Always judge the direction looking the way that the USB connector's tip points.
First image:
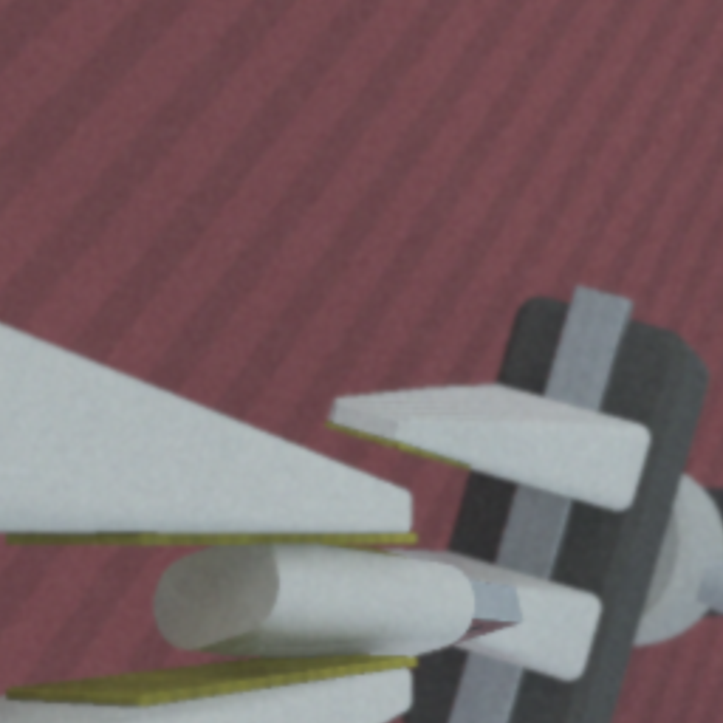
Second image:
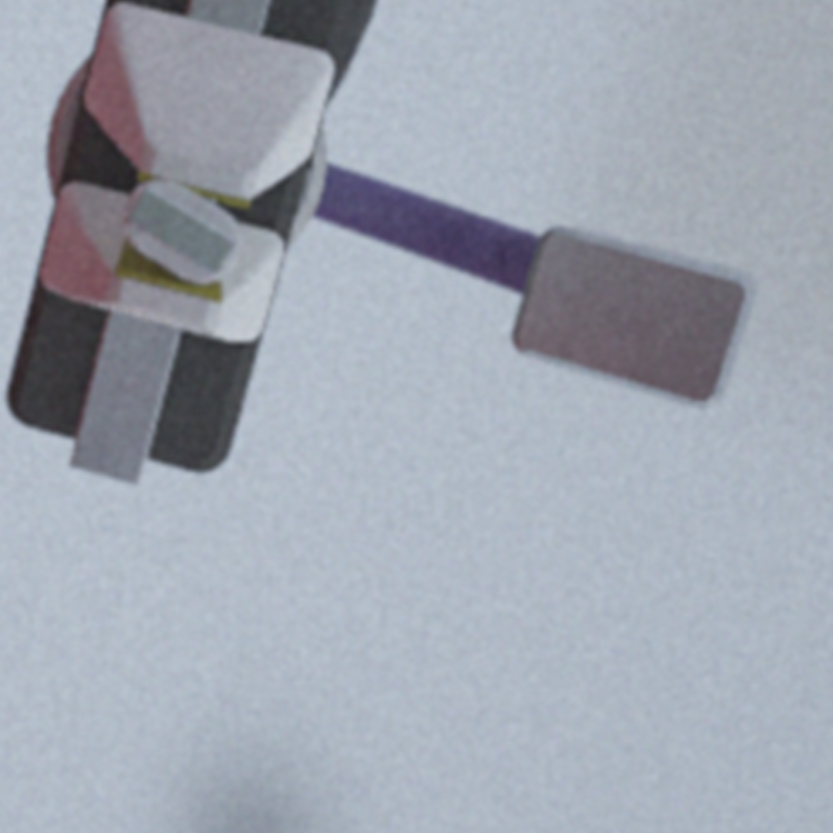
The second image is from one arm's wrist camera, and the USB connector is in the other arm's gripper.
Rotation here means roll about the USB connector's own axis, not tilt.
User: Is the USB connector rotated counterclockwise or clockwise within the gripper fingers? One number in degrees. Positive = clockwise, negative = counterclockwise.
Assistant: -17
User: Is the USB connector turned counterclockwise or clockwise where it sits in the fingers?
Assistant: counterclockwise
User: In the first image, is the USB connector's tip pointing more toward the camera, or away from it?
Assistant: away
